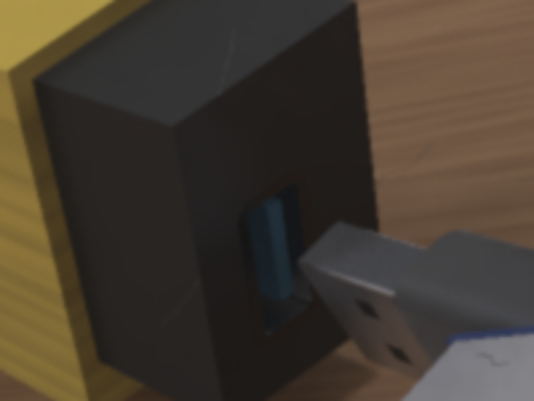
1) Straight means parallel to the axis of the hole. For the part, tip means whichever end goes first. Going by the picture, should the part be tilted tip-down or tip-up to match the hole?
tip-up
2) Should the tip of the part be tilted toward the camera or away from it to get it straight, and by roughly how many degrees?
Toward the camera, 13°
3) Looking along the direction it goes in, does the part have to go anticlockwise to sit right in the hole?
No
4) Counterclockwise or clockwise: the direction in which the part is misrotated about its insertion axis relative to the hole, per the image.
counterclockwise
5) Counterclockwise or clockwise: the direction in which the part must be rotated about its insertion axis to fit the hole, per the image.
clockwise
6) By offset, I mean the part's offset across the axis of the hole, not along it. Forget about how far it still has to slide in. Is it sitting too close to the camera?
No
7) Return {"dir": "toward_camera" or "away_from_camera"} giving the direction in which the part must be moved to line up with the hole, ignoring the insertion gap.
{"dir": "toward_camera"}
